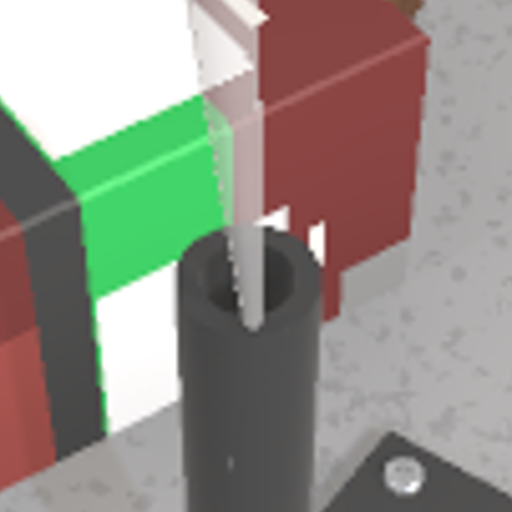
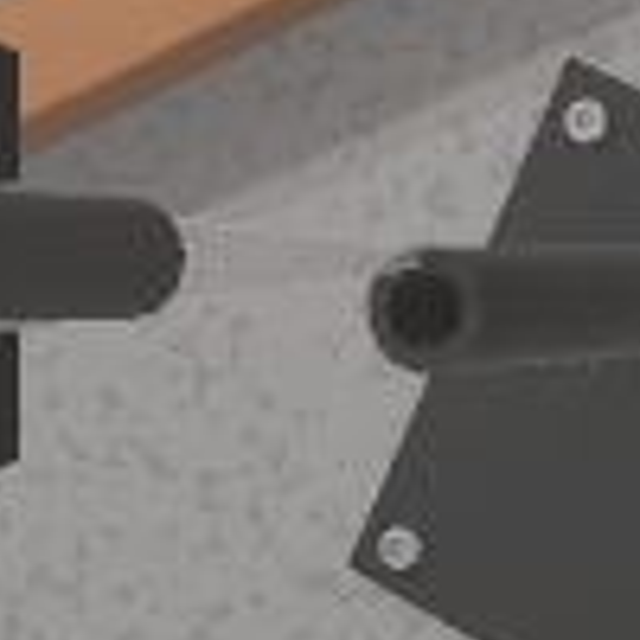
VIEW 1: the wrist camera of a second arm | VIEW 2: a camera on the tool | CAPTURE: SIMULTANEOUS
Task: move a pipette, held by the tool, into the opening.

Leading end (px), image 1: x=251, y=321
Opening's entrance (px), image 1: x=248, y=278
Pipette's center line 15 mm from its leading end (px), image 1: x=238, y=173
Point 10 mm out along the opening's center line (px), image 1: x=248, y=182
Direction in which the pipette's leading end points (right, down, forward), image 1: [0.08, 0.59, 0.80]
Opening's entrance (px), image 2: x=424, y=309
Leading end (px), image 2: x=413, y=260
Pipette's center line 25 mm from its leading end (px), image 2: x=292, y=259
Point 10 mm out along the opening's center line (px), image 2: x=373, y=311
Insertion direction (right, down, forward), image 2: [0.43, 0.00, 0.90]
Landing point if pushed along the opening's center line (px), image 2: x=414, y=260
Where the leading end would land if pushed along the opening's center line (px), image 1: x=251, y=323
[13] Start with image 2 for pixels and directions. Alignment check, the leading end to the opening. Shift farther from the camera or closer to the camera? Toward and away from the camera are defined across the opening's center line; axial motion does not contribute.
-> Closer
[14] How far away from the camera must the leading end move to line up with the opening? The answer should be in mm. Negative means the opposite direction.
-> -0.9
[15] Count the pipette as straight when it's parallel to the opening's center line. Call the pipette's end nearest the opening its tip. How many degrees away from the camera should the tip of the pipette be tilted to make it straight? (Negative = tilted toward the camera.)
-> -3°
